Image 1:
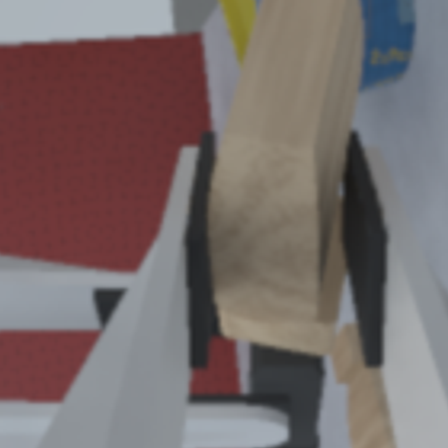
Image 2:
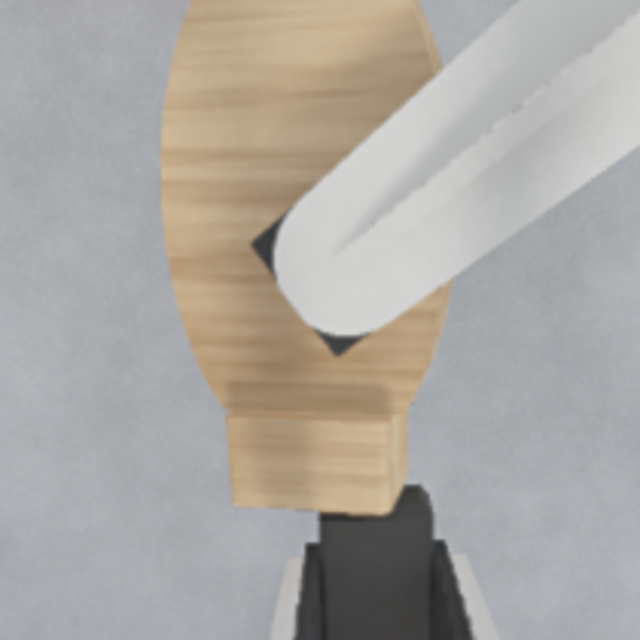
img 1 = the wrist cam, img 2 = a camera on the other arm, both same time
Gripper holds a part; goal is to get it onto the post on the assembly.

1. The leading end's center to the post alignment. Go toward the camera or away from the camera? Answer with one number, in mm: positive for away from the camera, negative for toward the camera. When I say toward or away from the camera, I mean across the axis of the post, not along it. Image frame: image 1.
-8.5
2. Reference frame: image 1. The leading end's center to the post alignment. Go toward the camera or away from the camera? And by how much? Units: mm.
8.5 mm toward
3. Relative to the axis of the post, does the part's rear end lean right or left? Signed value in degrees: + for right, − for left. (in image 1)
-1.0
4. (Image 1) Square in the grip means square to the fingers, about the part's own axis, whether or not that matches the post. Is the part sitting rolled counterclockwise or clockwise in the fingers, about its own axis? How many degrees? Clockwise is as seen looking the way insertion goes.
12.4° clockwise
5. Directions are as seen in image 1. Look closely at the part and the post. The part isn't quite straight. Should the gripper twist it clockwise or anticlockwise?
anticlockwise
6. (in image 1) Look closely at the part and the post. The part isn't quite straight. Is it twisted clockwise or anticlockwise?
clockwise
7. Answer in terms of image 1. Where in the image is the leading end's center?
(289, 284)
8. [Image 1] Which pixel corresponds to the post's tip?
(286, 327)
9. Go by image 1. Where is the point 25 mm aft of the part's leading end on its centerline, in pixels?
(289, 220)
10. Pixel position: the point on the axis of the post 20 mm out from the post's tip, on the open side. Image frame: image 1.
(288, 281)
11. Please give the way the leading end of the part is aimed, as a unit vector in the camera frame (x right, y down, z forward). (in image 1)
[0.03, 0.56, 0.83]
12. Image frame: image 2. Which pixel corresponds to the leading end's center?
(323, 489)
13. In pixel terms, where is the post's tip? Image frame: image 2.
(375, 494)
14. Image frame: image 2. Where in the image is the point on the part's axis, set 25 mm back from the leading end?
(318, 336)
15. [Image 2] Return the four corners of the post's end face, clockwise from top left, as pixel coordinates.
(327, 485), (420, 482), (425, 504), (326, 506)
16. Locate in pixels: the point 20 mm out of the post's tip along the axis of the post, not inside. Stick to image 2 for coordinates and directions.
(373, 373)
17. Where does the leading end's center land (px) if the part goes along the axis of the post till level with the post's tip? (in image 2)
(323, 494)
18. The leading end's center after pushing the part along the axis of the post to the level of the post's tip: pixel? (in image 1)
(288, 286)
